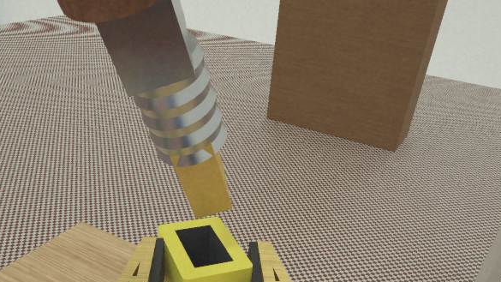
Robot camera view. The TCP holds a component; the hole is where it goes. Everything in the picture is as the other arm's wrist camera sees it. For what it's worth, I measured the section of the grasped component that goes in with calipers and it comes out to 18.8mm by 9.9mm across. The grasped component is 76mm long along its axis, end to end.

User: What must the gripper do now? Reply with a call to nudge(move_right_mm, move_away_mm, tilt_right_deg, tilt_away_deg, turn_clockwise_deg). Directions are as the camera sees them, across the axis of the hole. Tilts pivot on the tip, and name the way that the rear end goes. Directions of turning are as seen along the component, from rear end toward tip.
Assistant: nudge(-1.9, -0.8, 17, 13, -14)
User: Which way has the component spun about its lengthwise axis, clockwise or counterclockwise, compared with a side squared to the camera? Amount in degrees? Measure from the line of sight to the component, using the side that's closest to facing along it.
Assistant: clockwise, 6.6°
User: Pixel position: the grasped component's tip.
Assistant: [210, 192]
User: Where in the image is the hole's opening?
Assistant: [202, 244]
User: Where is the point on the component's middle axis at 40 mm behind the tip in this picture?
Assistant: [159, 52]
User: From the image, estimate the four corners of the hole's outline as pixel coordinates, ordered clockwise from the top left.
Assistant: [174, 230], [210, 224], [233, 260], [194, 268]
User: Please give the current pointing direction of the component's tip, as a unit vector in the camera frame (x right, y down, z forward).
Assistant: [0.25, 0.66, 0.71]
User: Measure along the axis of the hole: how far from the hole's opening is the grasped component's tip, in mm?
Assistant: 16.6 mm
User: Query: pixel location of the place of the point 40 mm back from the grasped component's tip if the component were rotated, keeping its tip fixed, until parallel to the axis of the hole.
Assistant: [215, 33]
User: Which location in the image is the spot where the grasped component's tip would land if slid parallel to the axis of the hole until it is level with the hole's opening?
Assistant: [209, 243]
